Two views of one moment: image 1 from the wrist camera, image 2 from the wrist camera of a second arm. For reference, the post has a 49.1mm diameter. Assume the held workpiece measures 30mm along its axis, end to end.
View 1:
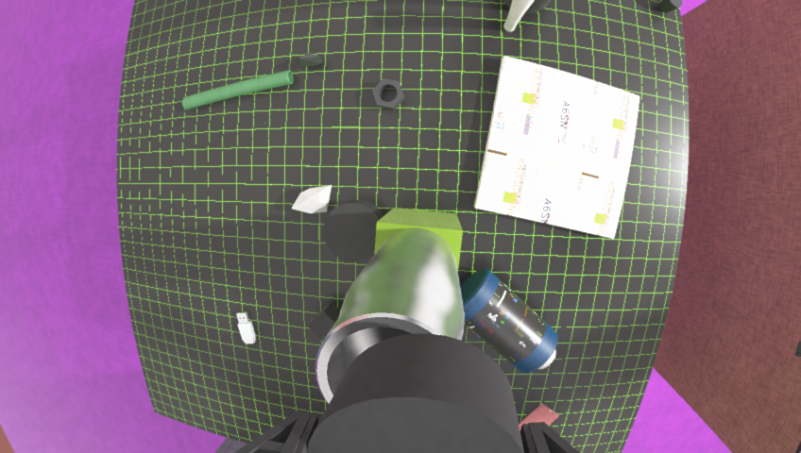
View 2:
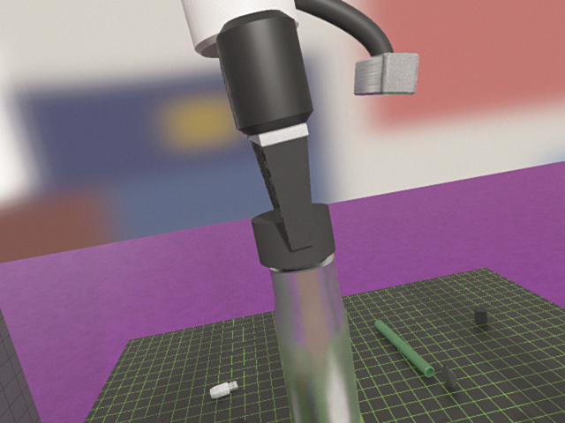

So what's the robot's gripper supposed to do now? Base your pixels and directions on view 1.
Swing the held workpiece's back end 2° right, pivoting on its leading end. Shift the held workpiece 13.5 mm left and 2.2 mm toward the camera. Then guide it straight on.
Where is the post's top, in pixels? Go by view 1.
(386, 381)
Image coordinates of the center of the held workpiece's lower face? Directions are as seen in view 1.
(425, 408)
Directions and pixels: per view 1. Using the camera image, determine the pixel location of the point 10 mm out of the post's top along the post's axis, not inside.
(381, 399)
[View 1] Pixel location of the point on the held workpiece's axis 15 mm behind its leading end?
(420, 440)
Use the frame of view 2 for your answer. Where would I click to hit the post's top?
(301, 258)
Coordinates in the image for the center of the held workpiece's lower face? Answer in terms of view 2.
(297, 254)
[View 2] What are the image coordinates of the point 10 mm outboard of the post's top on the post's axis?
(299, 245)
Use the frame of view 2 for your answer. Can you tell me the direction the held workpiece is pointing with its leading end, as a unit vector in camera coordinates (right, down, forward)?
[0.19, 0.97, 0.18]
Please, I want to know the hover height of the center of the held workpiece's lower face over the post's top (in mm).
8.5 mm
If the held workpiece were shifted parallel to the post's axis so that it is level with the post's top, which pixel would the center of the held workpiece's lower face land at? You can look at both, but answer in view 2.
(299, 265)
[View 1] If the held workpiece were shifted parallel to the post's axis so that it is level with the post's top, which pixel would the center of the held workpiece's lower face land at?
(426, 393)
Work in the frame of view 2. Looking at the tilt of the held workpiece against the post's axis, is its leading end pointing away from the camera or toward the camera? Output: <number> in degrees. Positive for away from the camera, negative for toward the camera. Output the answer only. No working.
-2
